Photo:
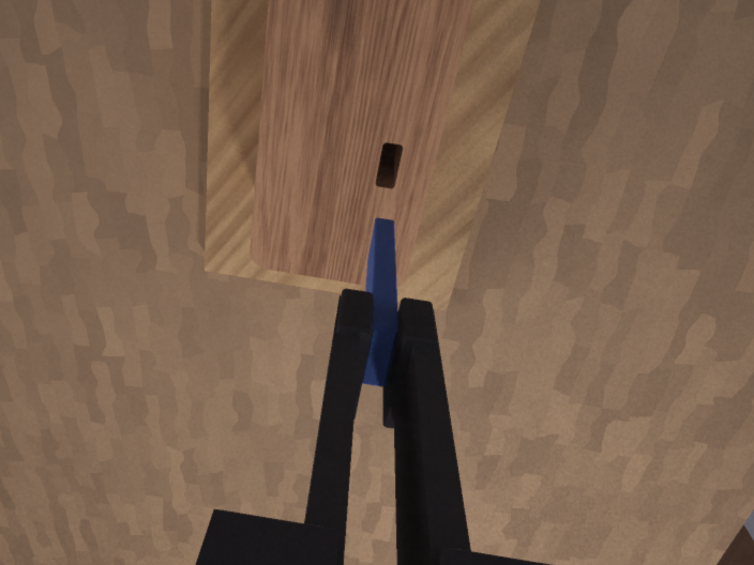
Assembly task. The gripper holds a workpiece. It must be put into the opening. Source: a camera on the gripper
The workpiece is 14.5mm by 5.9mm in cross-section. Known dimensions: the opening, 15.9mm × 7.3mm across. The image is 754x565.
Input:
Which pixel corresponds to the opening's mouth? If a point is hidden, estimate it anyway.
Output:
(388, 166)
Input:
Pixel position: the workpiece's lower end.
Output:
(380, 240)
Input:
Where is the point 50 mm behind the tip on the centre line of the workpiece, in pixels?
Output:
(379, 313)
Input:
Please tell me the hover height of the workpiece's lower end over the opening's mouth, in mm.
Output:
43.3 mm
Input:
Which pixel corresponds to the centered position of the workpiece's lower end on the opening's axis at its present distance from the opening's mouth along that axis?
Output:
(388, 209)
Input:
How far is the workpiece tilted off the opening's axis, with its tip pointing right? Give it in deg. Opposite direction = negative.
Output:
0
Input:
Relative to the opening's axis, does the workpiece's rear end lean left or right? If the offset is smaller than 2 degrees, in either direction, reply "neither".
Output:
neither
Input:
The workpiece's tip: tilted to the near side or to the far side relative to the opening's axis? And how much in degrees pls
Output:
far side, 3 degrees
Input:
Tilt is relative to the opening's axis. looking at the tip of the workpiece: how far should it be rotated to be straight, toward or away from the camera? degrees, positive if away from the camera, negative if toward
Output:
-3°
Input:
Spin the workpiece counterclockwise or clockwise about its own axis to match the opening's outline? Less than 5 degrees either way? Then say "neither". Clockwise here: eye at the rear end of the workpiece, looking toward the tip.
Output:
neither
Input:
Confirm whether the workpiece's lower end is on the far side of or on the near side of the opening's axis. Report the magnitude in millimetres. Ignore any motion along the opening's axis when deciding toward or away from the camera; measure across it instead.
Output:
far side, 10.1 mm
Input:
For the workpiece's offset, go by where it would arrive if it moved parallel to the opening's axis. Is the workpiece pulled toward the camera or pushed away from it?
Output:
pushed
